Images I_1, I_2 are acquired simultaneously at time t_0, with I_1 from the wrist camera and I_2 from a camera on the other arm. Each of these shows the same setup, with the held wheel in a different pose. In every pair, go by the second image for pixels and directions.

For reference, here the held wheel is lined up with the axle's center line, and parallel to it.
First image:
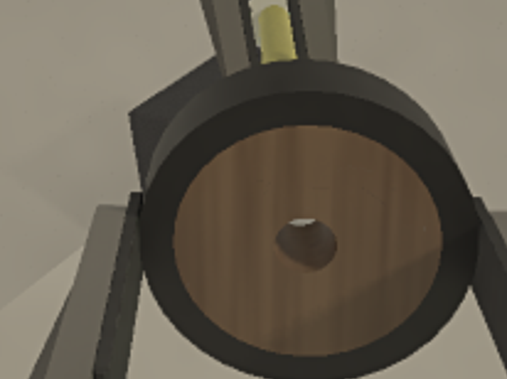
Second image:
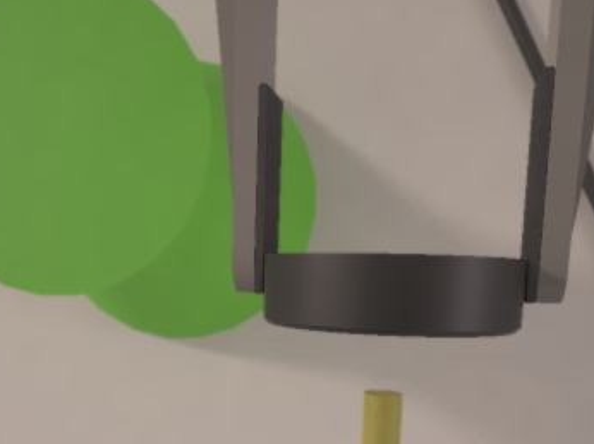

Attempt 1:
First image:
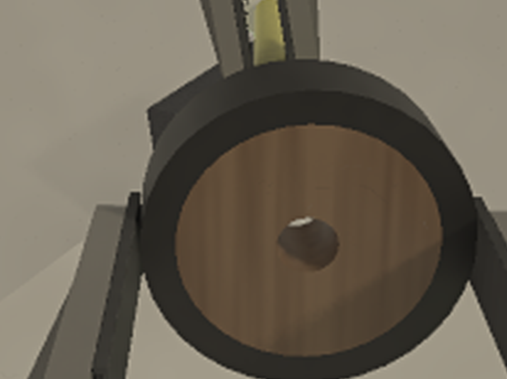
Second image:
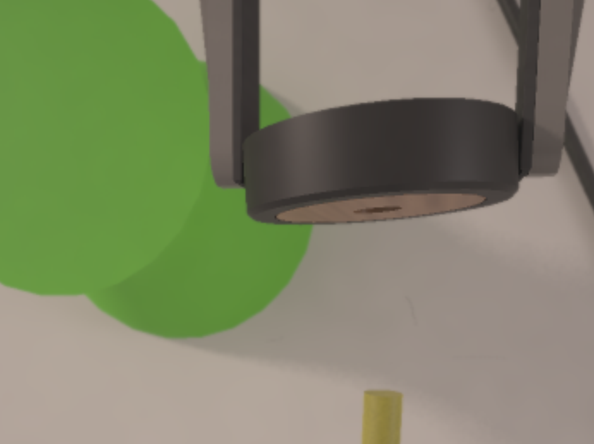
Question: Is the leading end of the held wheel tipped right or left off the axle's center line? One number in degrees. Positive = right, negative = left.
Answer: 5

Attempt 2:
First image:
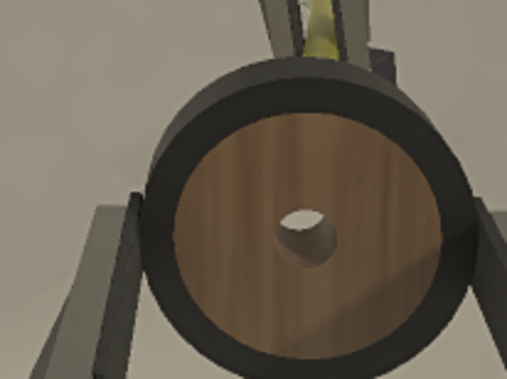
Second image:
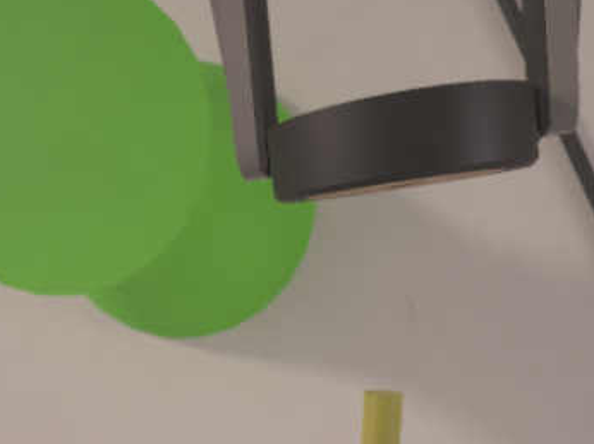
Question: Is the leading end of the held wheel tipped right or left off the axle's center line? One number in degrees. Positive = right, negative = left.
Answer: 8
